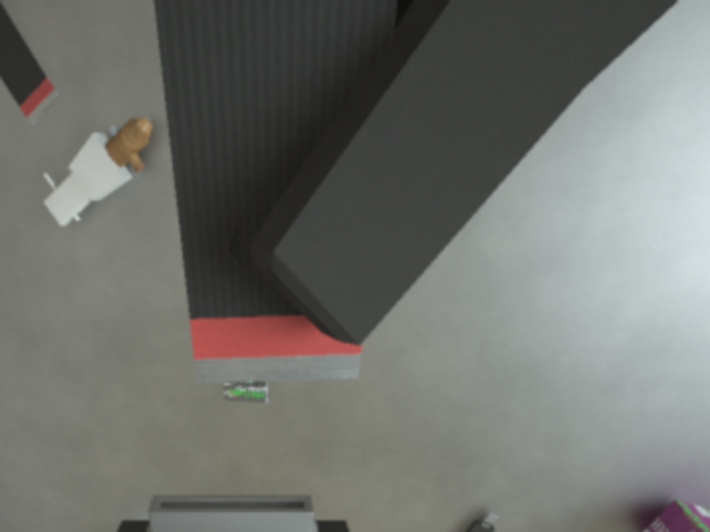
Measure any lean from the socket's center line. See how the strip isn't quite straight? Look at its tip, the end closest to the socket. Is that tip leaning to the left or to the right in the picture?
Right
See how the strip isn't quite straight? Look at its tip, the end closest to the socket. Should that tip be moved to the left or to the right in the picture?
Left
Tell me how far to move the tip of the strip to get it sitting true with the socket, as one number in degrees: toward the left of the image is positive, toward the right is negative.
2°
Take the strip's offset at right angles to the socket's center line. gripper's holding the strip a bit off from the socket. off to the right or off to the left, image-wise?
to the right
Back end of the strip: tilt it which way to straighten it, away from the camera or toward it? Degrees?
Away from the camera, 3°
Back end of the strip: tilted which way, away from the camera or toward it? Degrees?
Toward the camera, 3°
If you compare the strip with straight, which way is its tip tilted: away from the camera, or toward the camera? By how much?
Away from the camera, 3 degrees
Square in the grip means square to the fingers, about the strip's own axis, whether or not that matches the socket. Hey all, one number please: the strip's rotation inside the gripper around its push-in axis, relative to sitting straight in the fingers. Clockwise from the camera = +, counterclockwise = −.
24°
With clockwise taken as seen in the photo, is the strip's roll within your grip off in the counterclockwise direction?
No
